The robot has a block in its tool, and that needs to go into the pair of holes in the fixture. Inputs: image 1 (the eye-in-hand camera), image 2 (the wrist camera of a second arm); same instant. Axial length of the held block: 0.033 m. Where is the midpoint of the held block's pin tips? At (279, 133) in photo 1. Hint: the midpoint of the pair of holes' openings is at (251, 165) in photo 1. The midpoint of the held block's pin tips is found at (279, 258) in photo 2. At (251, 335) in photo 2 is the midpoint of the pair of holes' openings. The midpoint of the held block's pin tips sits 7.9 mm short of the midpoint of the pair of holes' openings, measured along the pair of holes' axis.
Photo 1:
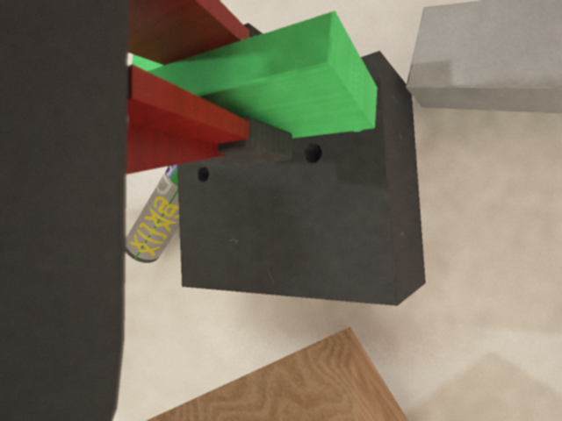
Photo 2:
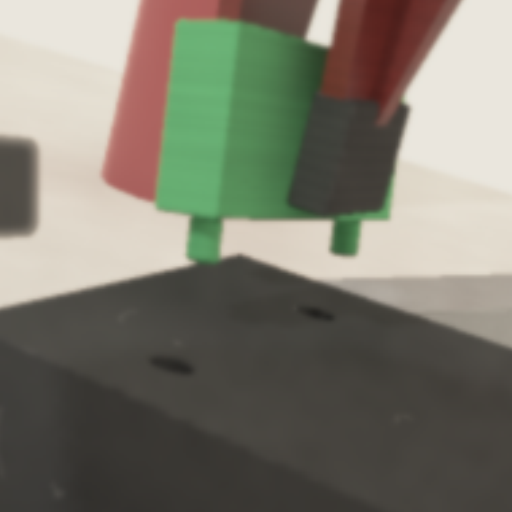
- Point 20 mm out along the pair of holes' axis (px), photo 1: (207, 156)
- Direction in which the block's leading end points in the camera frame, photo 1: [0.51, 0.18, 0.84]
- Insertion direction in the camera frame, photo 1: [0.57, 0.01, 0.82]
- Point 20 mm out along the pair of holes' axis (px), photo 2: (285, 201)
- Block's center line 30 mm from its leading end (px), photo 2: (302, 66)
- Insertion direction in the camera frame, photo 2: [-0.20, 0.96, 0.21]
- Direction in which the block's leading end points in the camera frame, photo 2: [-0.11, 0.99, 0.06]
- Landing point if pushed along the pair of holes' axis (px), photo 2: (267, 306)
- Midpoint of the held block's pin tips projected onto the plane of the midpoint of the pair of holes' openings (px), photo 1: (293, 139)
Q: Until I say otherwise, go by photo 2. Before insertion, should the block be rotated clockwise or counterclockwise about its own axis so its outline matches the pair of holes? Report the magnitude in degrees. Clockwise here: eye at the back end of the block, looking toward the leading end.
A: Counterclockwise, 4 degrees
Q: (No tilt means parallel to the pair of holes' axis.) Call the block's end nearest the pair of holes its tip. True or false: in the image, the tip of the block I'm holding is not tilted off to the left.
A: True
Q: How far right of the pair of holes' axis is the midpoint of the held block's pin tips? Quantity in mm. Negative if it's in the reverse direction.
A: +1.2
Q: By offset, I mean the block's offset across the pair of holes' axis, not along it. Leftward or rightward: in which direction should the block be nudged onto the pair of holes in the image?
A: Leftward
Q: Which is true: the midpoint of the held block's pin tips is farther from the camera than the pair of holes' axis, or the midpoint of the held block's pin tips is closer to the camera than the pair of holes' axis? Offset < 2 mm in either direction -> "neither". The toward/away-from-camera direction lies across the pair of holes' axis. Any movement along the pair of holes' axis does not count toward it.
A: Farther
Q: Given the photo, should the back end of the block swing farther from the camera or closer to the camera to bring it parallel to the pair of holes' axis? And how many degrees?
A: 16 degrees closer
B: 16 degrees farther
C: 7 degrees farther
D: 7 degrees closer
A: D
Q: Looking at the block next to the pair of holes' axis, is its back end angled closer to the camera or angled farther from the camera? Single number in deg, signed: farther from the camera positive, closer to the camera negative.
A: +7
